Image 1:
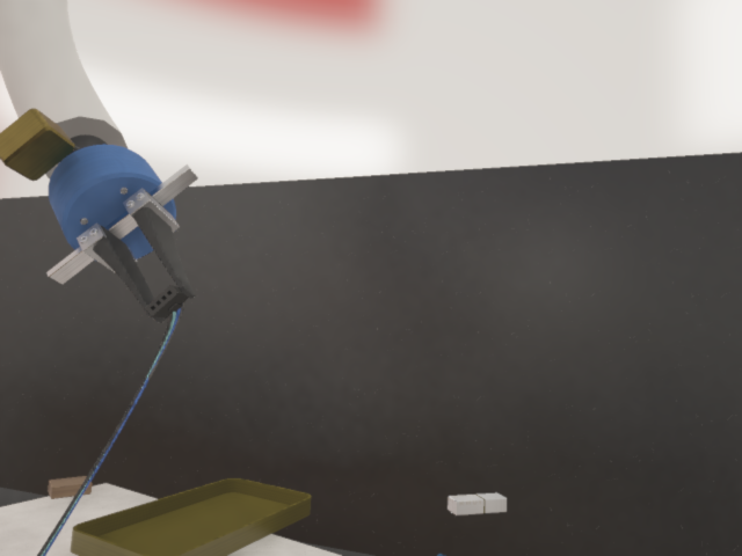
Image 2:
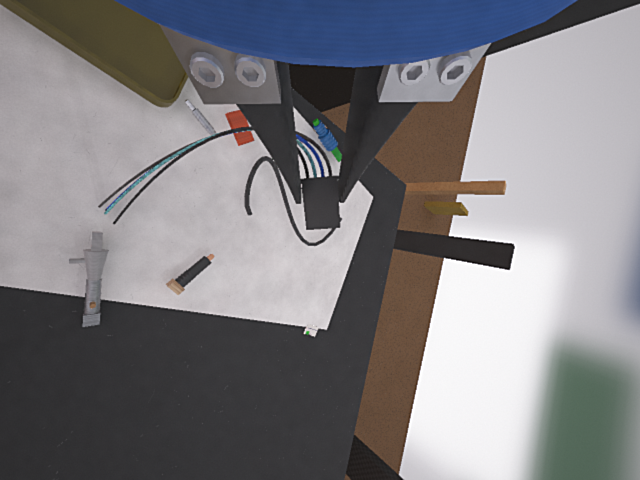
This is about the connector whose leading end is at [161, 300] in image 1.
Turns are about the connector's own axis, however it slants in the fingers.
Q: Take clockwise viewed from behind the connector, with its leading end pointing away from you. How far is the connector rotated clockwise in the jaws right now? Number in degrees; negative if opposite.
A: 5
